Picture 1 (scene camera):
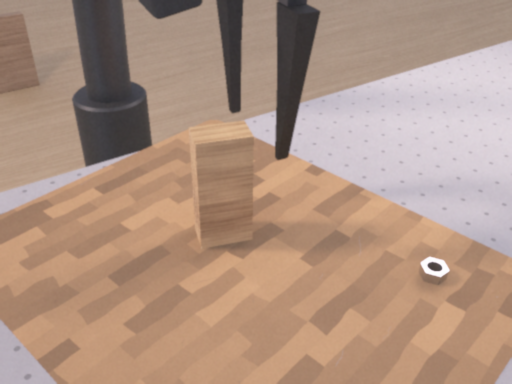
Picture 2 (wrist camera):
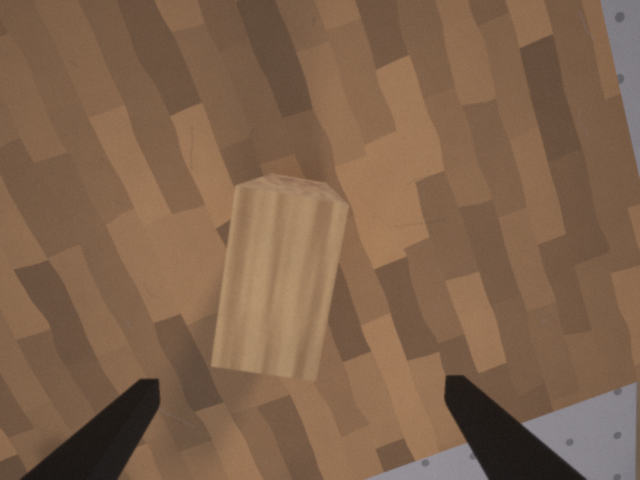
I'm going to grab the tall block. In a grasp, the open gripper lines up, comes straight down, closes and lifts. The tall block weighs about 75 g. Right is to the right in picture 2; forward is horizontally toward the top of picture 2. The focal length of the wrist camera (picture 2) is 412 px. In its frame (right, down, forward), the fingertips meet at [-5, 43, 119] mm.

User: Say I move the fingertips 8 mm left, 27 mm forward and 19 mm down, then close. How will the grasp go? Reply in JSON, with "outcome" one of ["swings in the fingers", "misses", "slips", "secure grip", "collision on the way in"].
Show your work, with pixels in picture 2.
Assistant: Open fingertips: [148, 280] and [405, 280]
Their height above the table: 71 mm
Way in: clear.
The fingers overlap it by 32 mm from their tips.
Width at the pads: 28 mm
Once gripped, the pads press on it about 5° from head-on.
Weight: about 75 g
Center of mass: [286, 245], 8 mm horizontally from the middle of where it's gripped
The pads can hold that.
Answer: {"outcome": "secure grip"}

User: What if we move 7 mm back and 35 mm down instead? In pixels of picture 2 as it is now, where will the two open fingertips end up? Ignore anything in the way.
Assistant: [193, 355] and [412, 353]

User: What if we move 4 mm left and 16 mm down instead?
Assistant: [163, 363] and [416, 361]
